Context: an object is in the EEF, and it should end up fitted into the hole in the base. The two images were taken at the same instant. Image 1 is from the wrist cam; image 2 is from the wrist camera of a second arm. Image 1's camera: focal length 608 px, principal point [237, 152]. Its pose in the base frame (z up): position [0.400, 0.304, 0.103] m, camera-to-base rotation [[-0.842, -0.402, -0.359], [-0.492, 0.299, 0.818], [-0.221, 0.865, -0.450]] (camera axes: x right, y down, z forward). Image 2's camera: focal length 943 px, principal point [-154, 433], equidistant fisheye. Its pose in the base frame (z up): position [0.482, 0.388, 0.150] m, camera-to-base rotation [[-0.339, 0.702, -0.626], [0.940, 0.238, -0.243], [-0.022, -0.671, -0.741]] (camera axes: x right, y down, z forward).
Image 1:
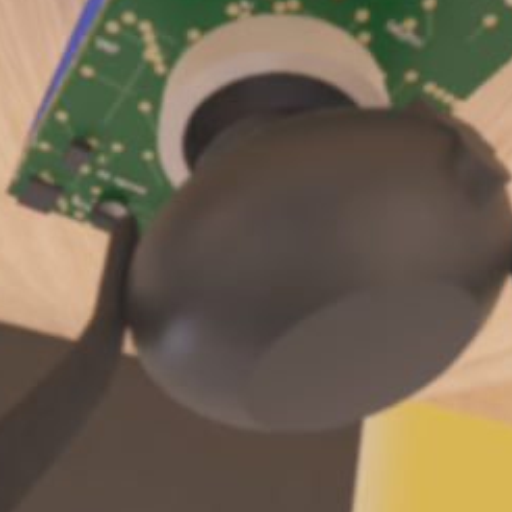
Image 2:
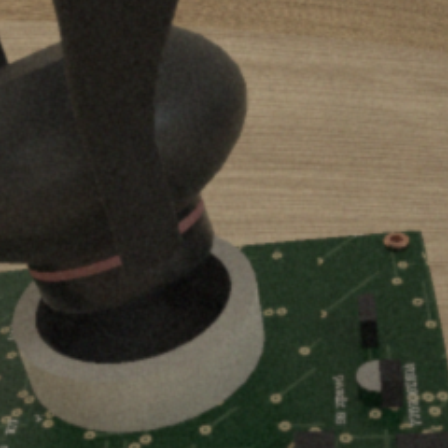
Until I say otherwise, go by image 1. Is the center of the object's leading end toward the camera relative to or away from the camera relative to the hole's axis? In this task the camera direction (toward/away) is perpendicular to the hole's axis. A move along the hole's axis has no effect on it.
away
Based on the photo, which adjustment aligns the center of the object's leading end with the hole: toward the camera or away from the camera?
toward
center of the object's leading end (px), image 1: [273, 175]
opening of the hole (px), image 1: [275, 149]
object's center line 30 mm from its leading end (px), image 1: [340, 315]
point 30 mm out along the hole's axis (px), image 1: [283, 289]
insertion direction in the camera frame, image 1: [0.01, -0.68, 0.73]
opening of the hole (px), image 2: [131, 297]
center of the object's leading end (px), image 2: [130, 269]
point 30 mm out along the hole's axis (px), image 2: [86, 141]
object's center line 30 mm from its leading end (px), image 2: [57, 103]
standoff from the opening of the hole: 5.6 mm
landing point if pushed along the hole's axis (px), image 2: [137, 296]
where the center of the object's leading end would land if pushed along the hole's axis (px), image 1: [272, 153]
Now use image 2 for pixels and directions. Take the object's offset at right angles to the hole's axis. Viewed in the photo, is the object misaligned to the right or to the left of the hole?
Right
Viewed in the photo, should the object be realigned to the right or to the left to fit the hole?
Left
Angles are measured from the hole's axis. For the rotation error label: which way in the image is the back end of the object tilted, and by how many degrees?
Left, 6.9°
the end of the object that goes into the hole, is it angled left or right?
right
